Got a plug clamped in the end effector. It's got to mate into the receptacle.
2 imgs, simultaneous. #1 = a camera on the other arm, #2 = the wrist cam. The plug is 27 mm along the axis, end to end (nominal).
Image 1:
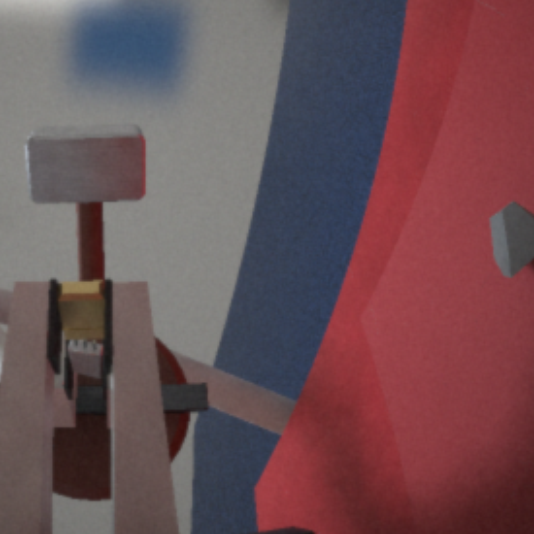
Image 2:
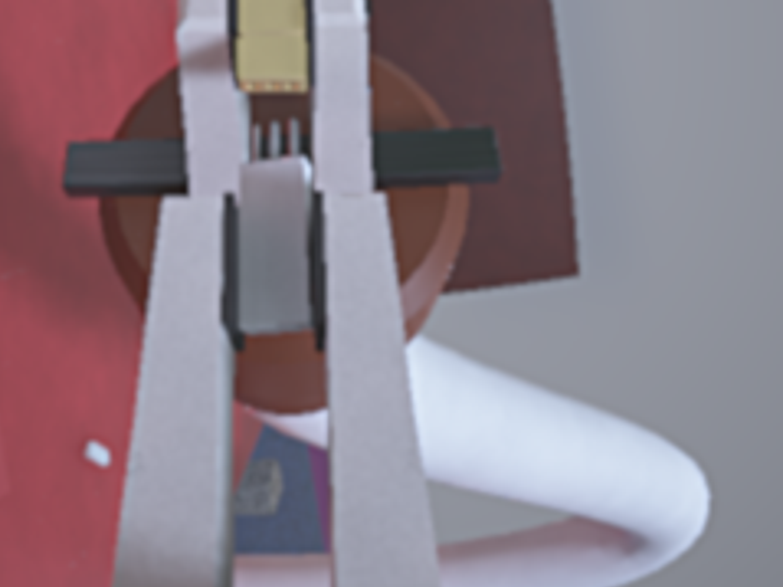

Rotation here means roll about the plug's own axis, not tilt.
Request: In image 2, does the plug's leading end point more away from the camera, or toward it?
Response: away

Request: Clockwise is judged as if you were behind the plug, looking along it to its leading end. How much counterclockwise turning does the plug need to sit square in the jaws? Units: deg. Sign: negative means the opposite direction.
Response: -14.2
